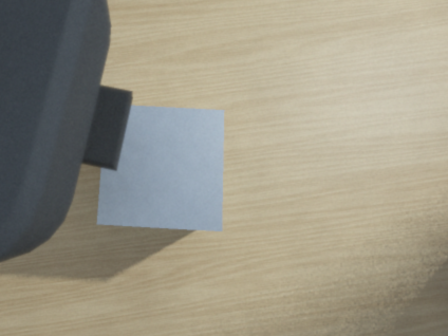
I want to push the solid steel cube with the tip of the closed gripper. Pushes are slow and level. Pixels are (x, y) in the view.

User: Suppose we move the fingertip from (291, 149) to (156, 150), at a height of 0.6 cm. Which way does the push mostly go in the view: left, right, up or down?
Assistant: left

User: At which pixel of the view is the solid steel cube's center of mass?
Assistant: (159, 172)

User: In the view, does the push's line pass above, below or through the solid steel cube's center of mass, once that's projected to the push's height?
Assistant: Above it

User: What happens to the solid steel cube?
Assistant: It slides, and turns counterclockwise by about 20° (seen from above).
